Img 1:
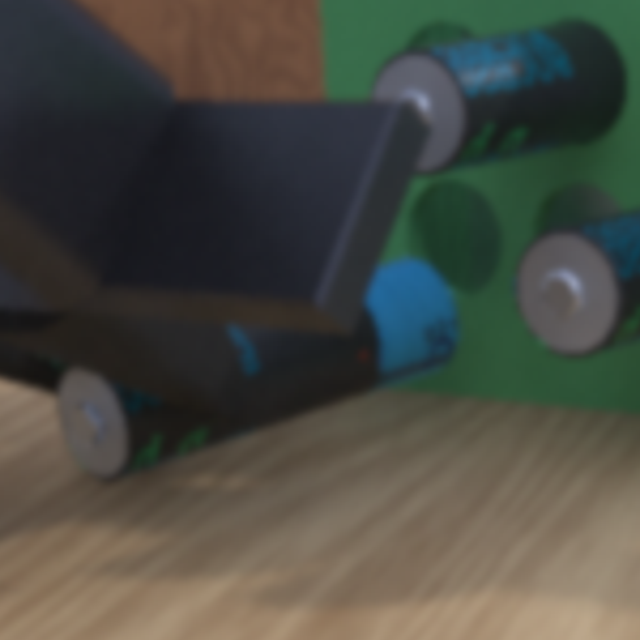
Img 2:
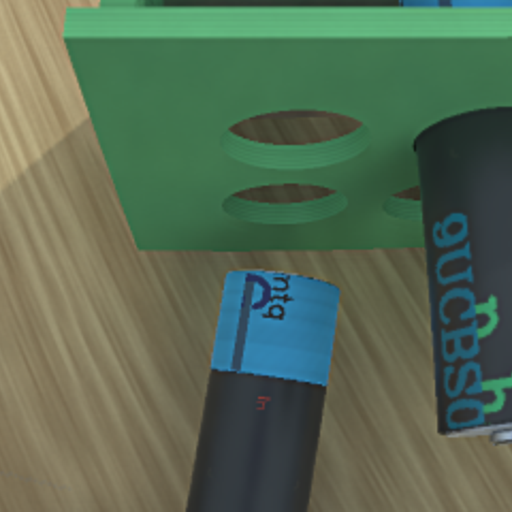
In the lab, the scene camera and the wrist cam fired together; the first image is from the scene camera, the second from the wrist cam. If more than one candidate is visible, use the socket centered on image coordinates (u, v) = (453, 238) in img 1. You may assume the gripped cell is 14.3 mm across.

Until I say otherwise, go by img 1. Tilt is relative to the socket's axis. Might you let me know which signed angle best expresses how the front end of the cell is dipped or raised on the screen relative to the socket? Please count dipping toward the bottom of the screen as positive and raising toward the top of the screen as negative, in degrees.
-3°
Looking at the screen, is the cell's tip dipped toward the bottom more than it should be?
No
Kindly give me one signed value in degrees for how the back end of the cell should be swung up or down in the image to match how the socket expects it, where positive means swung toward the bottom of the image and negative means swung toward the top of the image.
-3°
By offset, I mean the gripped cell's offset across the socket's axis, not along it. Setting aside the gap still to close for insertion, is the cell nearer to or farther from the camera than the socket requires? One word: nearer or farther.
farther
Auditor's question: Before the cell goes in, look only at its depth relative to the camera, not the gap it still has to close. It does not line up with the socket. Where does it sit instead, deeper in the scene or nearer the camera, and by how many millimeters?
Deeper in the scene, 2 mm
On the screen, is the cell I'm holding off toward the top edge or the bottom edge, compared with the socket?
bottom
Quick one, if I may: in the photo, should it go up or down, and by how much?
Up, 8 mm
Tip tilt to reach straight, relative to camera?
10° away from the camera.
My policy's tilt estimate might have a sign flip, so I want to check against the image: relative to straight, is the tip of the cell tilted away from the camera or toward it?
The tip is tilted toward the camera.
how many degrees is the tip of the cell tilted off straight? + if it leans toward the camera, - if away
+10°
